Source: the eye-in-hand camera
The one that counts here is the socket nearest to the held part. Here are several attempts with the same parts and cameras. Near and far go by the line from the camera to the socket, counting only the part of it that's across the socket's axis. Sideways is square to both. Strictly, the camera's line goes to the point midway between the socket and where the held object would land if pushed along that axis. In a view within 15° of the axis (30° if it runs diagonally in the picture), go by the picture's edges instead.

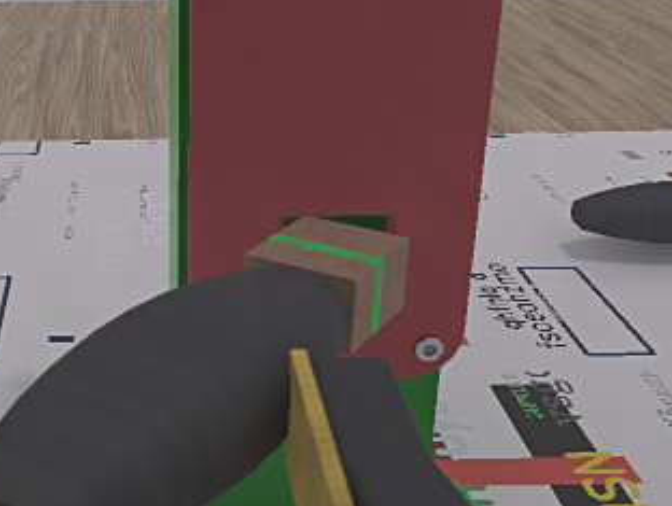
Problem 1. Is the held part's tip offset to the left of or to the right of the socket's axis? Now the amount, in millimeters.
Right, 2 mm

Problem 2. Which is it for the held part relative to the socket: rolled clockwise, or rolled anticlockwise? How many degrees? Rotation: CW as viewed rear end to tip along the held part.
0 degrees

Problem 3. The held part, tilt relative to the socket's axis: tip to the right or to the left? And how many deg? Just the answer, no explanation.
Right, 31 degrees

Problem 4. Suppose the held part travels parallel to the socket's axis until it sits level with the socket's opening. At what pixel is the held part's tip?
(336, 217)

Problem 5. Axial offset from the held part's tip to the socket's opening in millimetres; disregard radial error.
15 mm

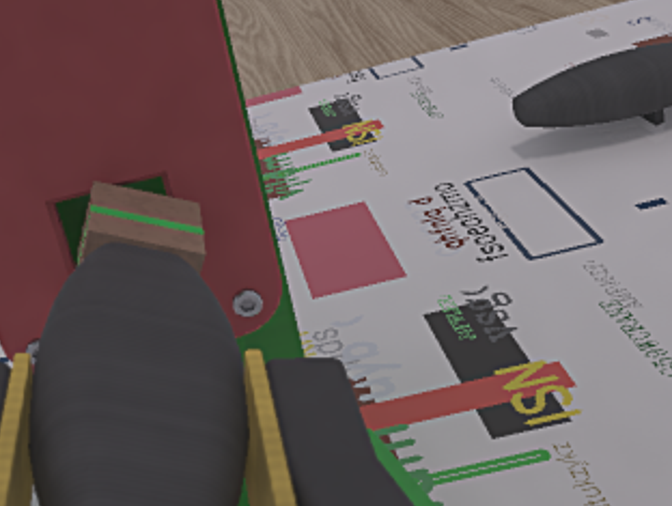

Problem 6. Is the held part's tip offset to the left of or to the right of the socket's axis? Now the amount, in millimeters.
Right, 3 mm

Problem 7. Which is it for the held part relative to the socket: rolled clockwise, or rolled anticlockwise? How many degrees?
Clockwise, 28 degrees

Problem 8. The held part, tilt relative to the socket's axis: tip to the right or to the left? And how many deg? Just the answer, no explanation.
0 degrees

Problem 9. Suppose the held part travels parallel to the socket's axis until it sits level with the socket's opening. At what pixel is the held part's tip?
(138, 220)

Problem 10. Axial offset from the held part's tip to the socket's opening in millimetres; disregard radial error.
0 mm

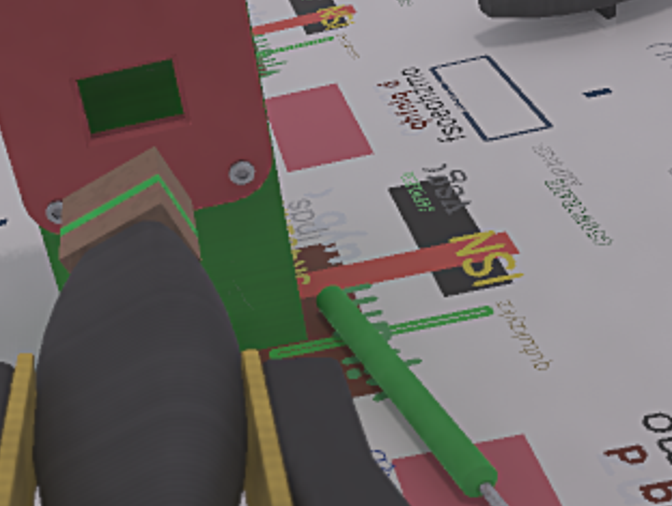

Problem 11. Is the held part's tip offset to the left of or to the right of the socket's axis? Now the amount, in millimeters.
Left, 1 mm

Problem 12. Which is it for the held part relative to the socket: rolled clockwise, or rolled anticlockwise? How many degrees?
Anticlockwise, 19 degrees

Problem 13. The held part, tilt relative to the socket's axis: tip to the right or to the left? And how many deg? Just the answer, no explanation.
0 degrees

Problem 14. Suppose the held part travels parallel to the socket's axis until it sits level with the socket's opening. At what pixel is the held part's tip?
(122, 116)

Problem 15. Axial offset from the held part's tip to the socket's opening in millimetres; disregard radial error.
28 mm

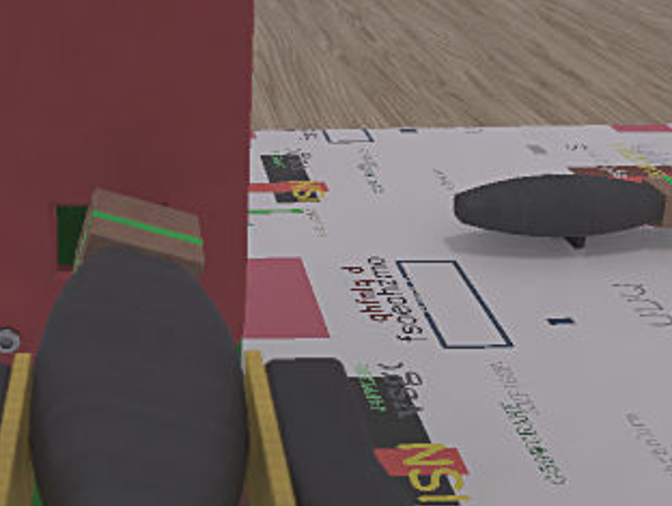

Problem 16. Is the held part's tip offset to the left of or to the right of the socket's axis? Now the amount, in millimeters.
Right, 4 mm

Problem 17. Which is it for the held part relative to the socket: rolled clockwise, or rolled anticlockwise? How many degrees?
Clockwise, 17 degrees

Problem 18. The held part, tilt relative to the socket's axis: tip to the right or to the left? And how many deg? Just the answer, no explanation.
0 degrees

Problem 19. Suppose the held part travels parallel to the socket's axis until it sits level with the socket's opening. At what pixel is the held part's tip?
(136, 210)

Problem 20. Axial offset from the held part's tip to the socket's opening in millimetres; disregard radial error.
8 mm

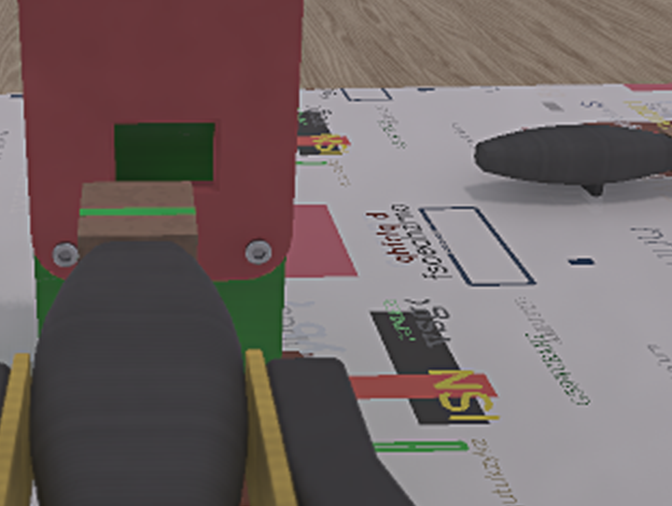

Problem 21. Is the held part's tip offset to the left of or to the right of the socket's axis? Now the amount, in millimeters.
Left, 4 mm

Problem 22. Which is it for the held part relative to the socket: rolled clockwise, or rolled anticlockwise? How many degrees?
0 degrees

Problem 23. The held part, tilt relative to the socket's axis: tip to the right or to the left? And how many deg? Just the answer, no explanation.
0 degrees

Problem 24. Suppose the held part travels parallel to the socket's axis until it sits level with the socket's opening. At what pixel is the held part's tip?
(136, 161)

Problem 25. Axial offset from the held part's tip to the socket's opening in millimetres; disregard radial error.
21 mm

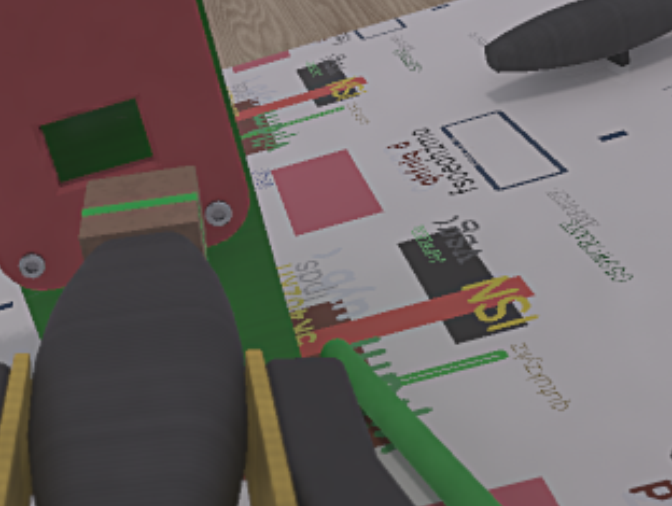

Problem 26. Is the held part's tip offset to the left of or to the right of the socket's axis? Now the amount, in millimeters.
Right, 7 mm

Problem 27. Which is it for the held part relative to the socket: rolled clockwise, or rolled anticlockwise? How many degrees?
Clockwise, 7 degrees

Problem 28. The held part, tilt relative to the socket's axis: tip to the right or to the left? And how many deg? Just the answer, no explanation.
Right, 2 degrees

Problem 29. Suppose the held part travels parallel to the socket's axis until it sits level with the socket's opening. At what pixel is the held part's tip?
(144, 155)

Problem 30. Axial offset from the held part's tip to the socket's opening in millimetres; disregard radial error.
20 mm

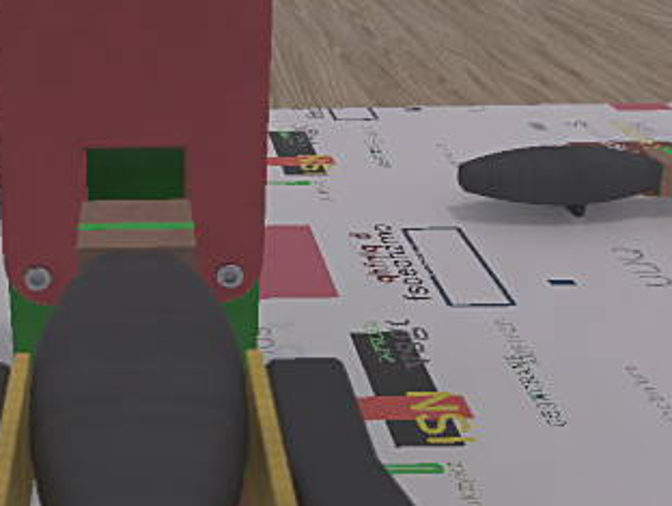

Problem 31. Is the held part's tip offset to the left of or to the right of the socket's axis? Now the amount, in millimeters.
0 mm

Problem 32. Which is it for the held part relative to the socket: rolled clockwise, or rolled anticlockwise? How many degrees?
0 degrees

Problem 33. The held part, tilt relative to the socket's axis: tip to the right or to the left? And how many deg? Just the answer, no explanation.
0 degrees

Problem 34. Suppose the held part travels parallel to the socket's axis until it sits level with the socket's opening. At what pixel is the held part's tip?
(135, 181)

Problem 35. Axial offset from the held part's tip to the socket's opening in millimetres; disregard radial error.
20 mm

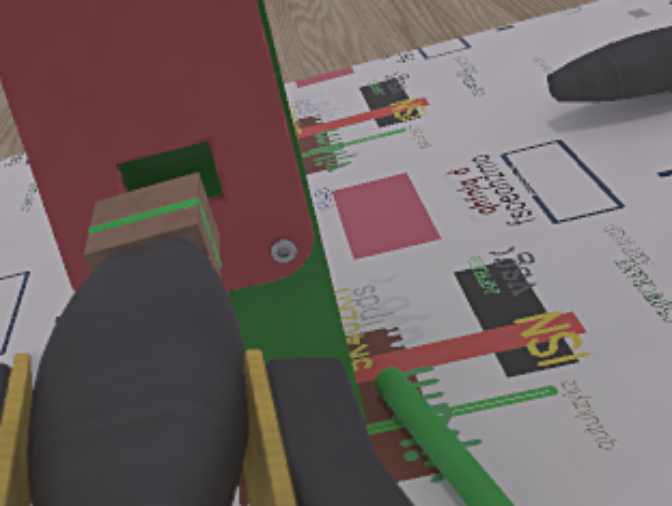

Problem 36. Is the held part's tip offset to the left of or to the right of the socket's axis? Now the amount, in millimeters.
Left, 2 mm

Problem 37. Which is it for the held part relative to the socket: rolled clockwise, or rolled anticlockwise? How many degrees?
Anticlockwise, 2 degrees

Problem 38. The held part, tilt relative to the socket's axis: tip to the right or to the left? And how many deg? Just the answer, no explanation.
0 degrees

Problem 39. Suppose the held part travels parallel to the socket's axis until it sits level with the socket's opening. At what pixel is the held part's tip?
(163, 149)

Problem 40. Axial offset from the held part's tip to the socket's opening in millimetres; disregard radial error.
27 mm
